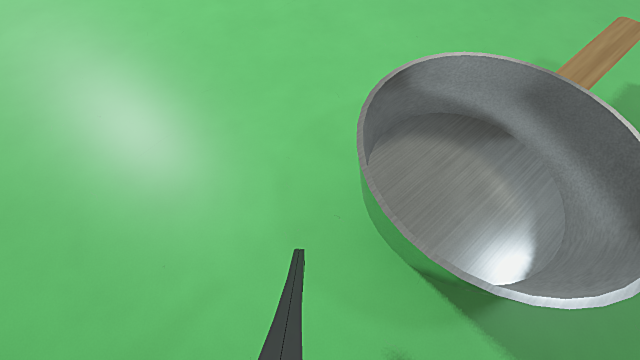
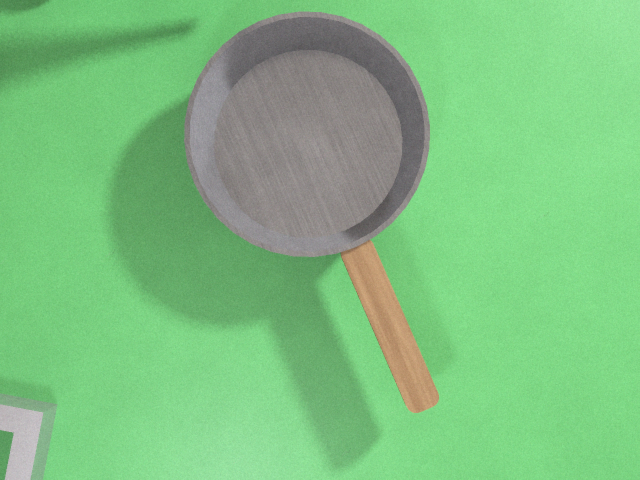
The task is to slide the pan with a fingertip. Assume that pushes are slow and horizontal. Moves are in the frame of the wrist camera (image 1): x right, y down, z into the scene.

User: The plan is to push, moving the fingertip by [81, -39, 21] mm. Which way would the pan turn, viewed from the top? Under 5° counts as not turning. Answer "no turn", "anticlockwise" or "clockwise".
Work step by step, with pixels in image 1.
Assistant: The push goes from [299, 254] to [457, 168].
In image 1, it goes mostly right.
The center of mass is at [477, 168]. Projected to the push's height, it's at [504, 142].
The push's line passes through the center of mass.
Pushing right, through the center of mass, slides it with almost no turn.
Answer: no turn

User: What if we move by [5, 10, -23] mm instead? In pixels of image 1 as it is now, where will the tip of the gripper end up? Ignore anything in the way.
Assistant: [309, 303]

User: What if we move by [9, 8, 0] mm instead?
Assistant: [321, 272]
